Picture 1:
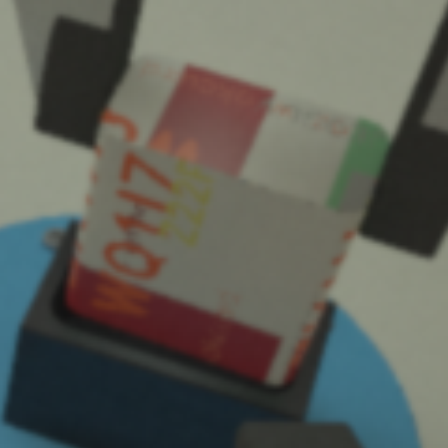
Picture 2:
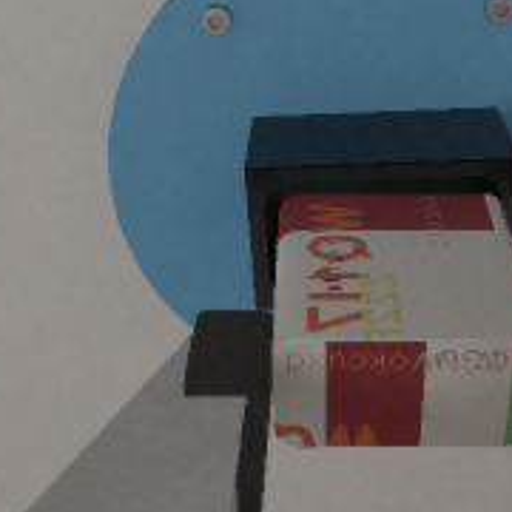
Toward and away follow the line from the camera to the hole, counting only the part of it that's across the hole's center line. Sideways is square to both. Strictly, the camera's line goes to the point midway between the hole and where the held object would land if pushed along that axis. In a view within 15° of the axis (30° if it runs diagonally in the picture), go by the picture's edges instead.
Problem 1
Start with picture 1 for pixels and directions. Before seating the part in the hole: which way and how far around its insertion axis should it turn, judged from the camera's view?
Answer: counterclockwise 2°

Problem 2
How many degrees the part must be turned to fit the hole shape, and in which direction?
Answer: 2° counterclockwise

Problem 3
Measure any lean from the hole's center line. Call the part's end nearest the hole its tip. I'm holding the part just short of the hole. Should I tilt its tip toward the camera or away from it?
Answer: Toward the camera.

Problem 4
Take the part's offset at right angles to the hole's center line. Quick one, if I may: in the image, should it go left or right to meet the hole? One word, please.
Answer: left

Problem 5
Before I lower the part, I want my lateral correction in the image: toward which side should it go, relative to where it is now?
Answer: The left.

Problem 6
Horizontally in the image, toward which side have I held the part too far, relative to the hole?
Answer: The right.
